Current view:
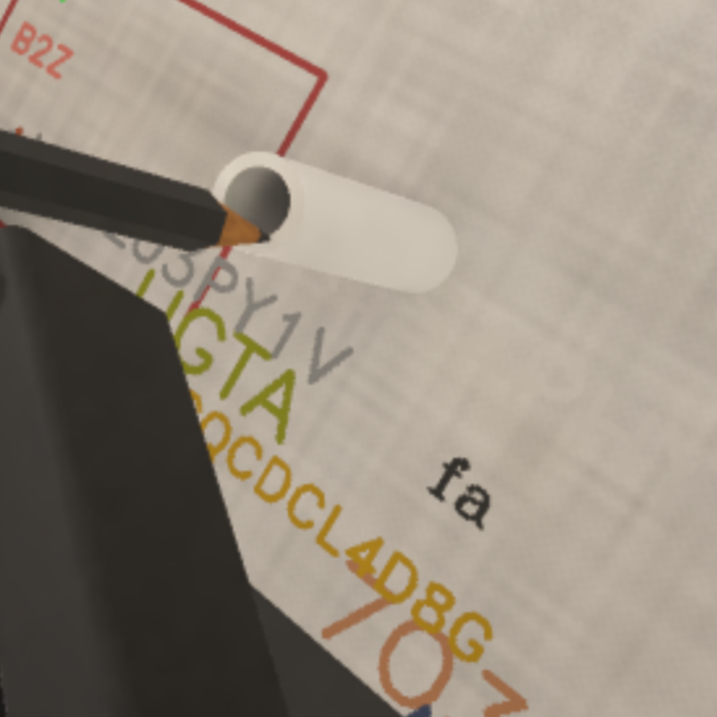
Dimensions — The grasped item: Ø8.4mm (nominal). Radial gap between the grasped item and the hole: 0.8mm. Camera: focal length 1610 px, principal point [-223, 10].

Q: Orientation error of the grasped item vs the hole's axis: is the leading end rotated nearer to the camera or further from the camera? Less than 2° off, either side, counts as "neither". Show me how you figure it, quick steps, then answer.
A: If it were straight, the grasped item would be seen about 29° from end-on
It's seen about 29° from end-on
Its tail end leans 29 - 29 = 0°
=> neither
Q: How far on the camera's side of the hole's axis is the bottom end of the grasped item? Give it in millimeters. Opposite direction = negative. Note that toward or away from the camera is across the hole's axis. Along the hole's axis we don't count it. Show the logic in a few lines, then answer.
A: Leading end at [267, 239], hole at [256, 202]
Gap along the axis ≈ 0.2 mm
Pushed straight in, it lands at [268, 239]
Its miss has a component of 20.8 px nearer to the camera
Scale that way ≈ 6.66 px/mm
Offset = 20.8 / 6.66 = 3.1 mm
=> +3.1
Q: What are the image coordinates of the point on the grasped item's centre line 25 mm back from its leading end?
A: [168, 212]
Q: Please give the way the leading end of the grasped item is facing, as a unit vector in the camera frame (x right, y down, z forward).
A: [0.70, 0.23, 0.67]
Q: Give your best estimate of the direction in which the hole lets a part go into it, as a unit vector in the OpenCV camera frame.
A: [0.70, 0.23, 0.67]
